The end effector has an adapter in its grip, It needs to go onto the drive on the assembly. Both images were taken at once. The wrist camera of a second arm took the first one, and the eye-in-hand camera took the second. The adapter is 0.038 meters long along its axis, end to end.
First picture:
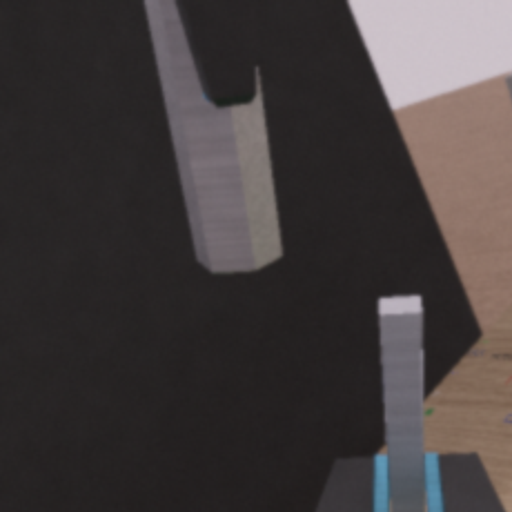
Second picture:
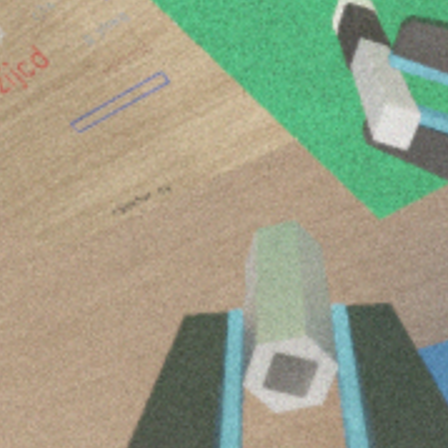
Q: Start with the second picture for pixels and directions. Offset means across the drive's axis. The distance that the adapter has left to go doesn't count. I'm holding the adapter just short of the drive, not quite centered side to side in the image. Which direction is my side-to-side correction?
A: Rightward.
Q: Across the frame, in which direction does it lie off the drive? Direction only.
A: left
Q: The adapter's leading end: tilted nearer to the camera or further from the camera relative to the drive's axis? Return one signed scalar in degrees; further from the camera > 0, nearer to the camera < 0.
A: 0
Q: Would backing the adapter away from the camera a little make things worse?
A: Yes
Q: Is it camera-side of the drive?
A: No.
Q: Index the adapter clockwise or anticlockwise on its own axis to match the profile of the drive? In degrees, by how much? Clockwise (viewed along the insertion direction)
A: 0 degrees
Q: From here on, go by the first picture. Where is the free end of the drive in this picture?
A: (400,305)
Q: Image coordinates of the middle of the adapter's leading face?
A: (239,259)
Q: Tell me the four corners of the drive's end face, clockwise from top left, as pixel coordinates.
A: (379,298), (420,296), (421,312), (379,314)
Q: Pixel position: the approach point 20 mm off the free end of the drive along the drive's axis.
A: (394,163)
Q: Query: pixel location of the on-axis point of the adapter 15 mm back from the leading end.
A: (223,159)
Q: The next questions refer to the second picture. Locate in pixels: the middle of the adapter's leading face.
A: (283,254)
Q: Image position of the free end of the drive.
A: (396,127)
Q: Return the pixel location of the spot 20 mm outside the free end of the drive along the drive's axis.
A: (414,171)
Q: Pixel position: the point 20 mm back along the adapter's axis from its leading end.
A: (286,310)
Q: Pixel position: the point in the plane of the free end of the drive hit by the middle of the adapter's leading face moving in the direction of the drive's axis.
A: (282,242)
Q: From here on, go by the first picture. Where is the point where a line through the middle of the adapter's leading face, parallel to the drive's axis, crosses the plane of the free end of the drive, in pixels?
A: (244,286)
